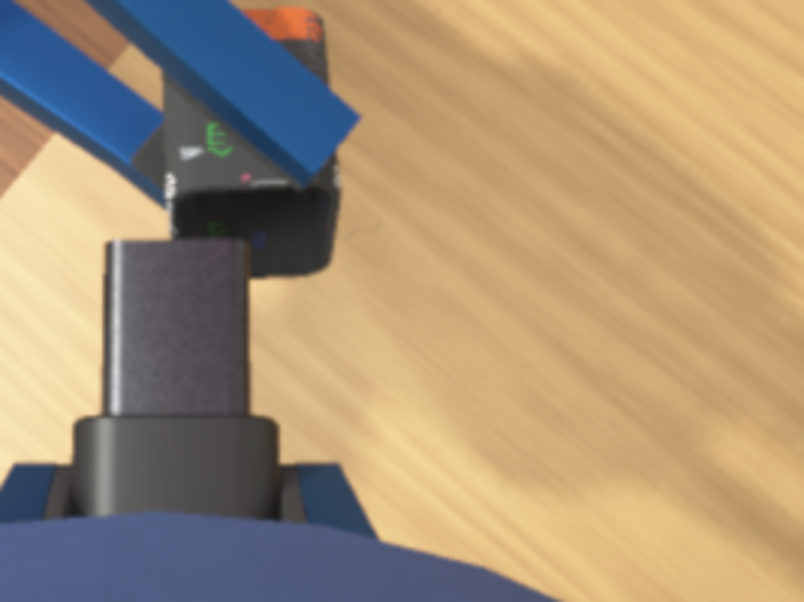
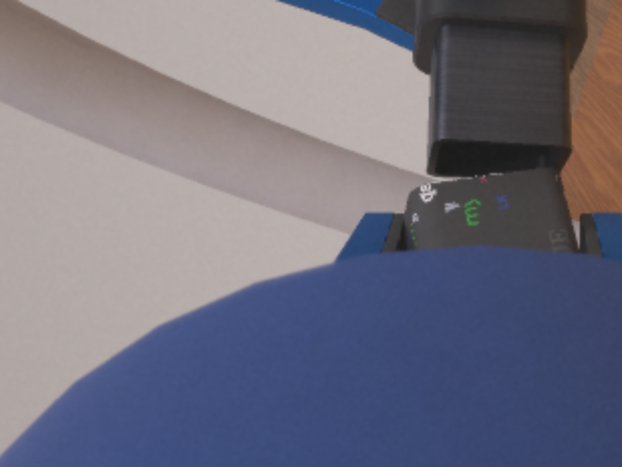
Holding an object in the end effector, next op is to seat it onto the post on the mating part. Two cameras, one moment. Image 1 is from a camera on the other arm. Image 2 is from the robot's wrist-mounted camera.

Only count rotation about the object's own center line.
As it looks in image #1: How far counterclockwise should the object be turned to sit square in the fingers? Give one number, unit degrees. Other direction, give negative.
-10
